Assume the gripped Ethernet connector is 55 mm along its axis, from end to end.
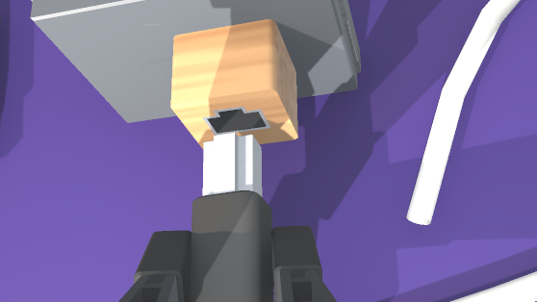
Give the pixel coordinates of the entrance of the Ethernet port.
[237, 122]

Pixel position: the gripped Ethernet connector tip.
[232, 144]

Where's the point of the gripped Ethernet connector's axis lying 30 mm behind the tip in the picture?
[232, 269]

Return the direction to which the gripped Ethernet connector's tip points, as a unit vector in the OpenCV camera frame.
[-0.02, -0.94, 0.35]

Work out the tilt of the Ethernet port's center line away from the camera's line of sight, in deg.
61°

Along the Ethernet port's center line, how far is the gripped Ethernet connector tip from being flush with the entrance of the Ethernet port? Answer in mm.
5.6 mm

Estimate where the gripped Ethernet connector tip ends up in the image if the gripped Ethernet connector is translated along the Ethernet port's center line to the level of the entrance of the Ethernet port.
[233, 122]
